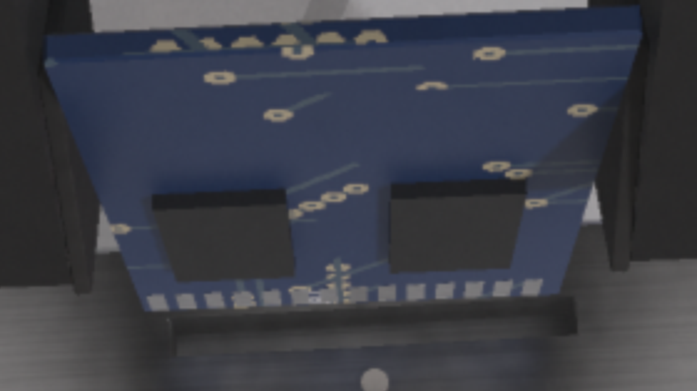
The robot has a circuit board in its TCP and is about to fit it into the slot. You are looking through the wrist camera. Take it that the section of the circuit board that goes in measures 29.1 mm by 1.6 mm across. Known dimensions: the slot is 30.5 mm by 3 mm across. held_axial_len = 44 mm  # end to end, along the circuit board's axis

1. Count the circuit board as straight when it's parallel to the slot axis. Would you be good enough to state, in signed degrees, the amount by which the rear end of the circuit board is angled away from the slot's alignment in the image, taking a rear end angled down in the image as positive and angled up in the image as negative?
-3°
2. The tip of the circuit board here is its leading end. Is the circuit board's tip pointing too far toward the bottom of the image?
Yes
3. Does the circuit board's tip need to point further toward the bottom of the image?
No
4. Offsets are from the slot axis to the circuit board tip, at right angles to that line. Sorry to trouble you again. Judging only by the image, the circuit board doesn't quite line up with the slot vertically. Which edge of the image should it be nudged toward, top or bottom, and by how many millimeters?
Bottom, 1 mm
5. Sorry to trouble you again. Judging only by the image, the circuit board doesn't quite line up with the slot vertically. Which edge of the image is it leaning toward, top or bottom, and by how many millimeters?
Top, 1 mm
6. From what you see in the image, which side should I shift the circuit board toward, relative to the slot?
The right
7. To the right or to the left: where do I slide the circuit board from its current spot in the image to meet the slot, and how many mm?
To the right, 2 mm
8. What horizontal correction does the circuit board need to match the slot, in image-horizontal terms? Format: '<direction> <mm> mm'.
right 2 mm
